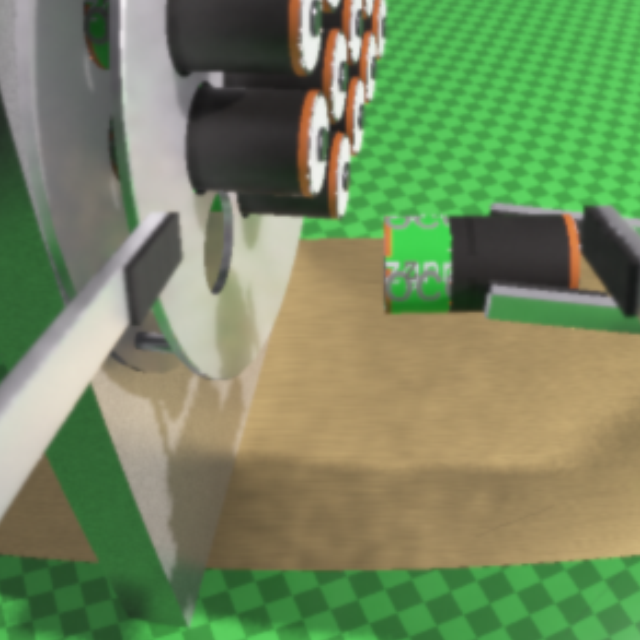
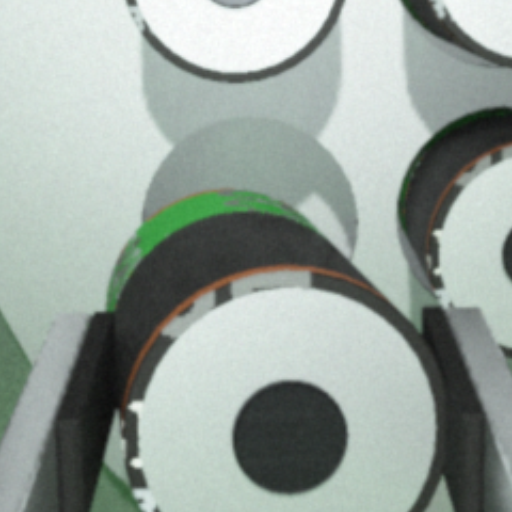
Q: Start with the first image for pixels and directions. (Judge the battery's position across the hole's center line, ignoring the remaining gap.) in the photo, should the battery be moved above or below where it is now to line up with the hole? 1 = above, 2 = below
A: 1
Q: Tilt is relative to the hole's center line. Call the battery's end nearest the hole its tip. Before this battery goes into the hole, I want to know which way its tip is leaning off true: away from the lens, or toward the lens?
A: Toward the lens
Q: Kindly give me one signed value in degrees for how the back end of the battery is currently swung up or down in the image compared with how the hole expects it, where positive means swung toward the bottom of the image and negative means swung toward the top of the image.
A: -5°
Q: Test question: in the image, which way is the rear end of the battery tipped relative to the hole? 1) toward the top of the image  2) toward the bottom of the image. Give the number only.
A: 1
